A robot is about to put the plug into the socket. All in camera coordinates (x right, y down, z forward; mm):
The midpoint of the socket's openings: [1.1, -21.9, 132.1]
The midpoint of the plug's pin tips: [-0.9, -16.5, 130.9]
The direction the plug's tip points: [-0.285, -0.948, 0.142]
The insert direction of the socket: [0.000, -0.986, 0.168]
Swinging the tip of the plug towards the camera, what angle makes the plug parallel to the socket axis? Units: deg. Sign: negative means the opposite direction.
-1
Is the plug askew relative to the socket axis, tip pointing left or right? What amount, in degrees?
Left, 17 degrees
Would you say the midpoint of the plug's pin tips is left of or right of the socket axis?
Left
